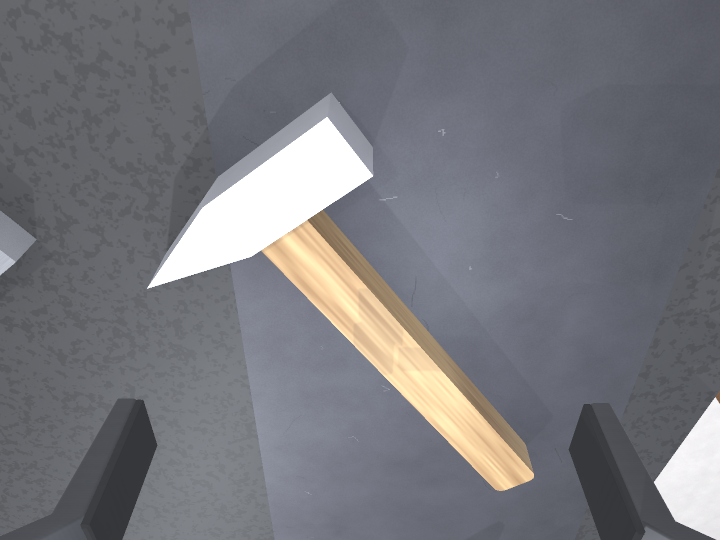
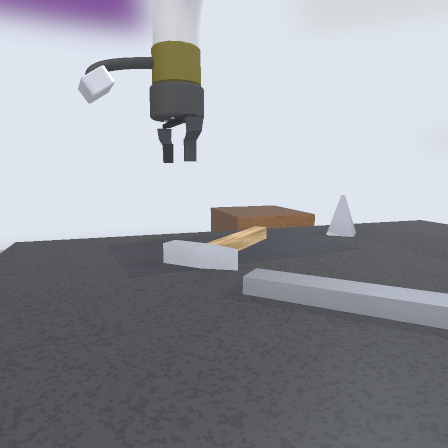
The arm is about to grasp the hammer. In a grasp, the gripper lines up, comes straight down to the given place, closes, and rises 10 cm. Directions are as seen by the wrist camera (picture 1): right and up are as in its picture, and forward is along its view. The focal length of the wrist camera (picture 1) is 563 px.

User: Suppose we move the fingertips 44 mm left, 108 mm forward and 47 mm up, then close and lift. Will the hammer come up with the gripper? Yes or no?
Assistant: Yes
